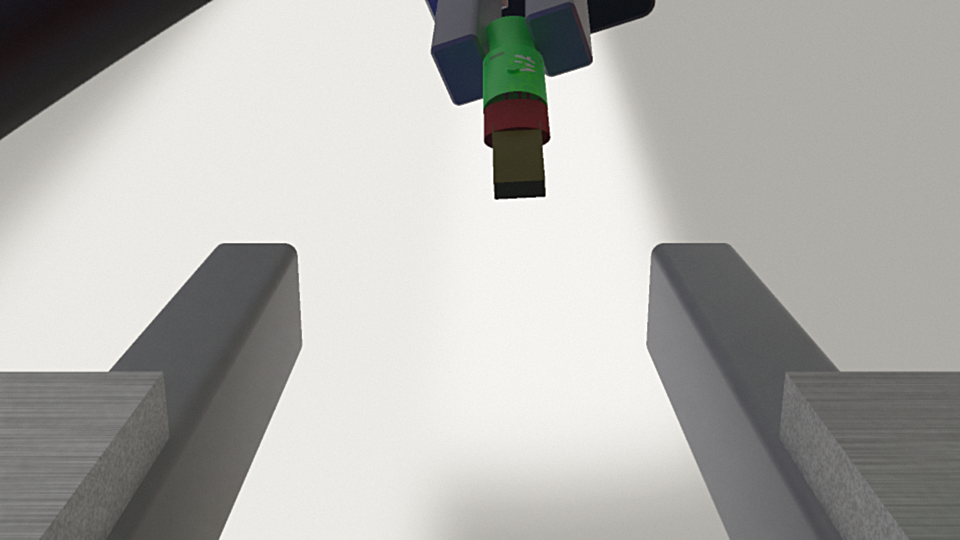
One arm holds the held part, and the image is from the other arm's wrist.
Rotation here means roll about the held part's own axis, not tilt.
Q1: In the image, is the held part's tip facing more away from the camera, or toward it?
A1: Toward
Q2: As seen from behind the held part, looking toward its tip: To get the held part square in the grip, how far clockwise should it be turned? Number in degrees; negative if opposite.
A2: 17
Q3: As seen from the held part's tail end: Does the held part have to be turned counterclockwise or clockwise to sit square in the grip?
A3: Clockwise
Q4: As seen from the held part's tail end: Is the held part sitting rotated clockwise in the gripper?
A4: No
